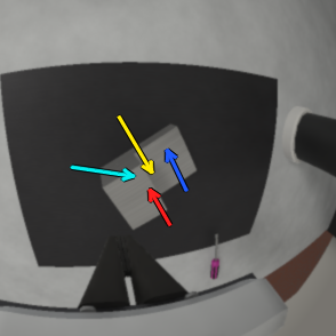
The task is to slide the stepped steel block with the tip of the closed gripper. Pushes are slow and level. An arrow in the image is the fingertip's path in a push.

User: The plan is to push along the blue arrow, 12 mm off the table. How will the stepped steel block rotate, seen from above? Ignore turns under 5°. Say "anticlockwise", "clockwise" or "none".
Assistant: anticlockwise
